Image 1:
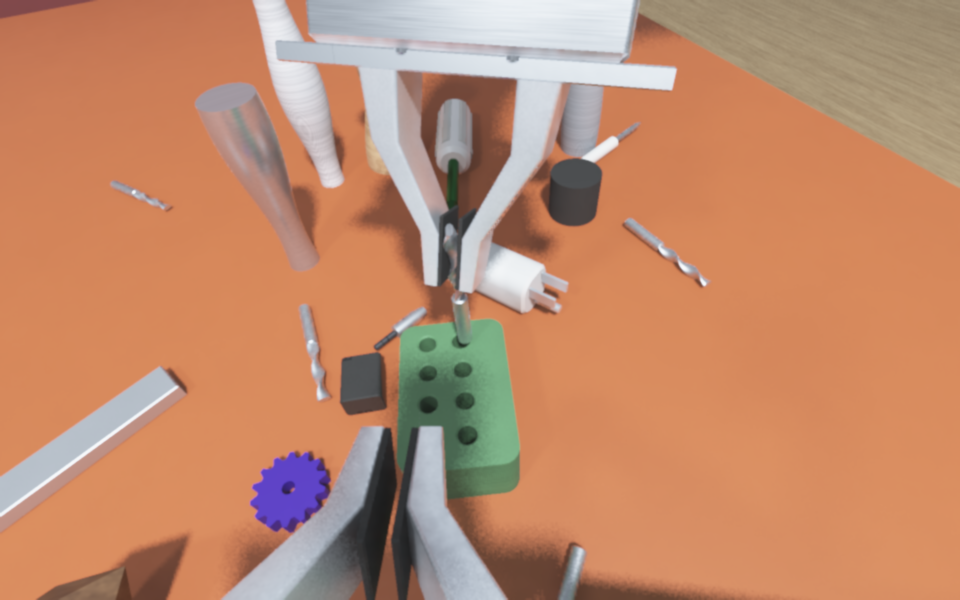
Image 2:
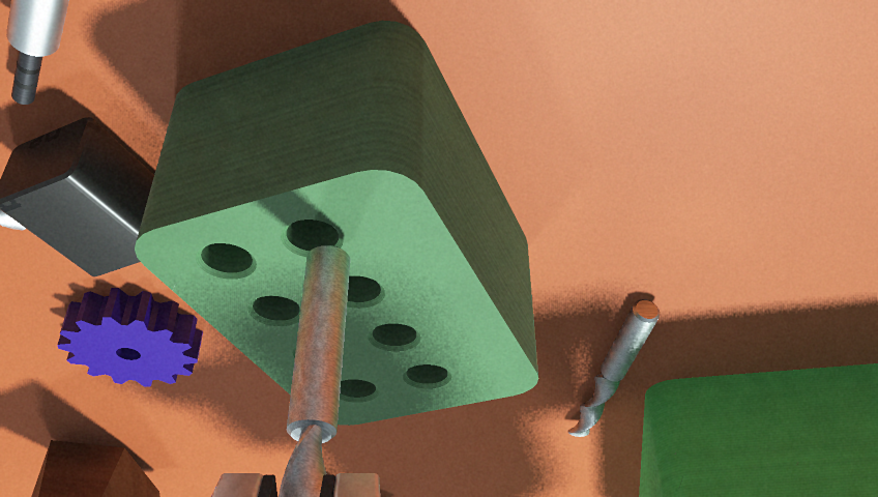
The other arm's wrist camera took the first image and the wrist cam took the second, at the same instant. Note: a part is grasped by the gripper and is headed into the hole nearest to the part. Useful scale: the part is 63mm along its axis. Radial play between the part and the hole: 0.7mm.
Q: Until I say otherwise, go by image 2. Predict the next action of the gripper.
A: Shift the part 0.3 cm left. Then guide it straight in.
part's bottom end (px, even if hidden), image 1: [465, 338]
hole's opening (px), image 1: [460, 340]
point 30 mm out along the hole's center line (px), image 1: [453, 296]
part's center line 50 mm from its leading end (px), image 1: [453, 257]
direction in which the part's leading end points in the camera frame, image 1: [0.06, 0.64, 0.76]
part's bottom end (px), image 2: [328, 255]
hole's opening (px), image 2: [312, 239]
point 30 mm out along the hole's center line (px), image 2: [290, 425]
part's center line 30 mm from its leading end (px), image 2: [310, 447]
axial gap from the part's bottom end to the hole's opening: 0.3 cm
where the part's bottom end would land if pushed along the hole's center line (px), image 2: [330, 240]
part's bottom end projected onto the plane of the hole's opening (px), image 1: [466, 342]
